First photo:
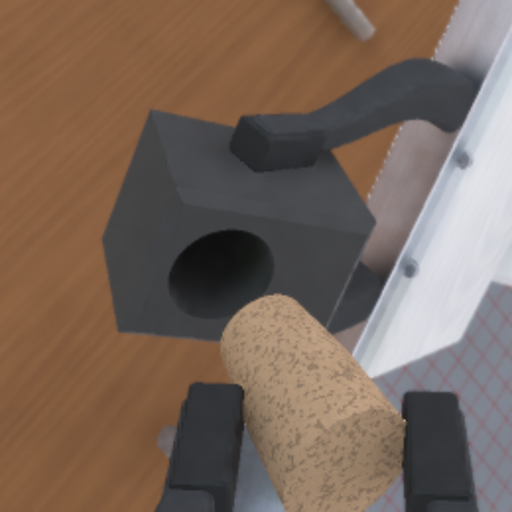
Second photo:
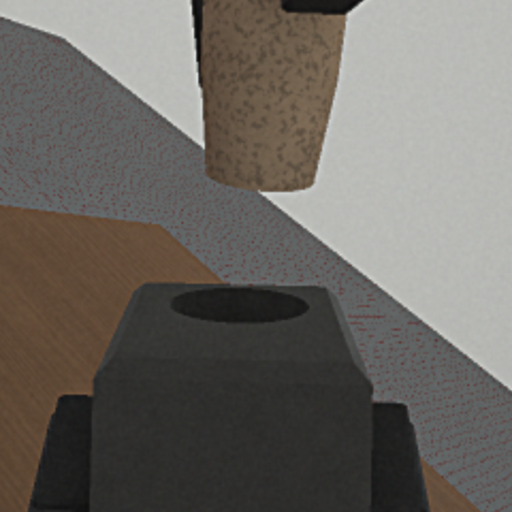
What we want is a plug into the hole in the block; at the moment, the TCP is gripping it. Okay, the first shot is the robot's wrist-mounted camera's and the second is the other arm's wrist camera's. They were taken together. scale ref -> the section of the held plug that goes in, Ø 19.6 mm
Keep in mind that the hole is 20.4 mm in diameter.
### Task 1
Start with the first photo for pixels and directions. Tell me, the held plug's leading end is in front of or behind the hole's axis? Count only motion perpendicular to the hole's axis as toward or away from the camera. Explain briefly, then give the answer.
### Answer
The first photo: tip at (263, 333), hole at (222, 275)
The second photo: tip at (259, 176), hole at (239, 304)
Let g be the gap along the axis, d the offset away from the first photo's camera, and s the offset to the right in the first photo
s ≈ 3.3 mm
In the first photo it looks 11.5 mm out along the axis: 0.65 g + 0.76 d - 0.01 s = 11.5
In the second photo it looks 17.7 mm out along the axis: 0.97 g - 0.14 d - 0.19 s = 17.7
Solving: g = 18.8 mm, d = -0.9 mm
Answer: In front

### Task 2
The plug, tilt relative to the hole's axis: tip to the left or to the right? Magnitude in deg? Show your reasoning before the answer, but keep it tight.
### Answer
Tip at (263, 333)
30 mm back along its center line: (348, 468)
If it were straight, that would be at (318, 479)
The difference has a component of 32.0 px to the right
At about 7.17 px/mm, that's 32.0 / 7.17 = 4.5 mm
Its tail end leans asin(4.5 / 30) = 9° that way, so its tip points to the left
Answer: Left, 9°
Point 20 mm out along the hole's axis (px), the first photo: (248, 349)
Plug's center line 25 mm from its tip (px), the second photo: (275, 3)
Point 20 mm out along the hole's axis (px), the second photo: (242, 165)
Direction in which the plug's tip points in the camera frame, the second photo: [-0.09, 0.99, 0.11]
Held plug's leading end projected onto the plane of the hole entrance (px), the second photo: (256, 308)
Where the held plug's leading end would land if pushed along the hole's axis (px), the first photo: (237, 265)
